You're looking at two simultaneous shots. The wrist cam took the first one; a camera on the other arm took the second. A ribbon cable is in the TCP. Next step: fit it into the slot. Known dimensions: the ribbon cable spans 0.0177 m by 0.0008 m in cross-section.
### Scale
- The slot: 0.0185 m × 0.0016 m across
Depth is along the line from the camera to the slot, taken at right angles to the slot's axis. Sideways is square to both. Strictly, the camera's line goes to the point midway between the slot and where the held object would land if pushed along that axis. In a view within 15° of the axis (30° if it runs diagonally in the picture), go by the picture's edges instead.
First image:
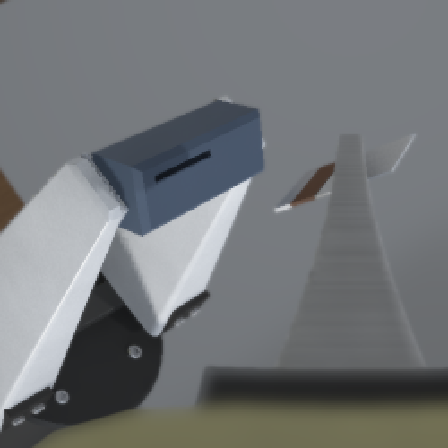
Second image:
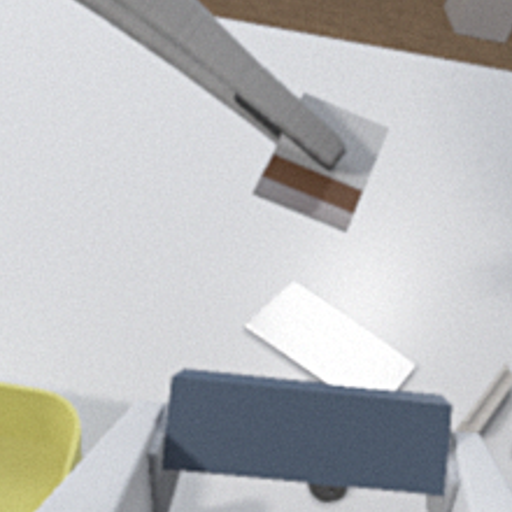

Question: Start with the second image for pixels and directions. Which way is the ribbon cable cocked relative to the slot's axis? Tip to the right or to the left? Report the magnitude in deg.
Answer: 15° left
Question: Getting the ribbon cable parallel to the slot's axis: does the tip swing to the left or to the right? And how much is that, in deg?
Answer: 15° right
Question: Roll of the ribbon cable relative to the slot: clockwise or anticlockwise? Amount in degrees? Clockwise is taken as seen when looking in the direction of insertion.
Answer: 5° anticlockwise
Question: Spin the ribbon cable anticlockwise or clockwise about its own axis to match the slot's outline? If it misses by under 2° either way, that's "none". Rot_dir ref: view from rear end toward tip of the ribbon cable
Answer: clockwise
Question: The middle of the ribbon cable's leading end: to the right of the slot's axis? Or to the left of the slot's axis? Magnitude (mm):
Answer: 2.0 mm right
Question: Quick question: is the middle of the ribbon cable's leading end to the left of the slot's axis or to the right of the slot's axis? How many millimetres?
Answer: 2.0 mm right
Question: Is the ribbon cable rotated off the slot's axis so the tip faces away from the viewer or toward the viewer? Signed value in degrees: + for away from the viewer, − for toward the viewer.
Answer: -25
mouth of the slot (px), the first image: [184, 165]
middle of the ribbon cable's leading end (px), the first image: [291, 191]
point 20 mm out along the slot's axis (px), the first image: [249, 184]
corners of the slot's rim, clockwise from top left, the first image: [155, 176], [211, 149], [212, 155], [156, 182]
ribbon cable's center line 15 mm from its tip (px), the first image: [350, 171]
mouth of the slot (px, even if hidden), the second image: [271, 382]
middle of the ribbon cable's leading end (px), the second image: [300, 212]
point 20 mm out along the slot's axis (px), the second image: [282, 268]
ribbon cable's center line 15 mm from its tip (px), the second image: [326, 155]
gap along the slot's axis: 30.1 mm
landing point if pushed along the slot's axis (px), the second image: [282, 383]
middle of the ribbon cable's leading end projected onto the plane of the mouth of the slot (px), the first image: [190, 163]
